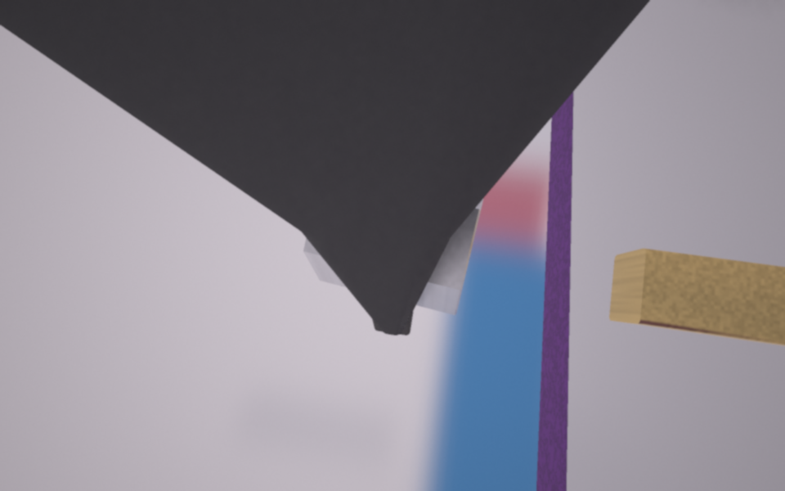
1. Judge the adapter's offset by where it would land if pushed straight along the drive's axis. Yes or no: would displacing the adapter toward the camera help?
Yes

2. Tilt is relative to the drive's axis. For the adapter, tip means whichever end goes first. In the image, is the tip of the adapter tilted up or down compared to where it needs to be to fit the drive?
down

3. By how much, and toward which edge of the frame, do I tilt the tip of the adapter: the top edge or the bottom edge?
5° toward the top edge

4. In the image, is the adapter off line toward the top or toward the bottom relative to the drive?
Toward the top

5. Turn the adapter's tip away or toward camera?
away
